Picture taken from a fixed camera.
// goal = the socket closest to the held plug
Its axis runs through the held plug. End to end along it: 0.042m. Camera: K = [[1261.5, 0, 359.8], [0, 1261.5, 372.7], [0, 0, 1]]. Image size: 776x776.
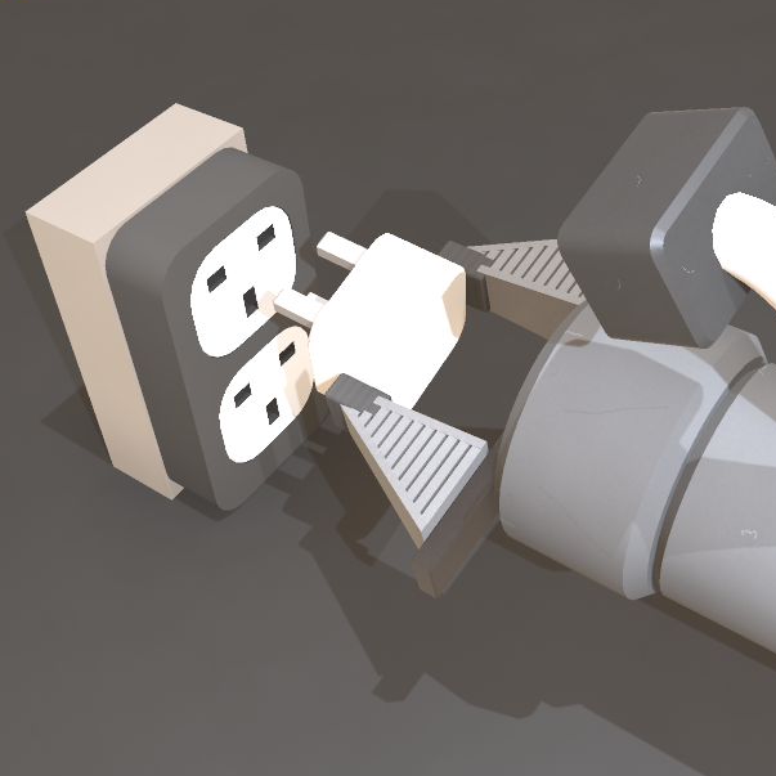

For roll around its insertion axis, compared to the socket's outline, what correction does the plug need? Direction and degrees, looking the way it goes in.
Clockwise 10°

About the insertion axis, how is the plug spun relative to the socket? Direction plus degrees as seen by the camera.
CCW 10°

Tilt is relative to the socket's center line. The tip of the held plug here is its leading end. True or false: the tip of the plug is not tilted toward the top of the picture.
False

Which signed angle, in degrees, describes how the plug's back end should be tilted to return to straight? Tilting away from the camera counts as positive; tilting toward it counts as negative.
-10°

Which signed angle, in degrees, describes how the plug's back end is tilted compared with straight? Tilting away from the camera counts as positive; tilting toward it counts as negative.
+10°

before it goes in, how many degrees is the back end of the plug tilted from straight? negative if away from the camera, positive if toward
-10°

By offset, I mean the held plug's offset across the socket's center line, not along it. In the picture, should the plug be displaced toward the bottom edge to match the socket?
Yes
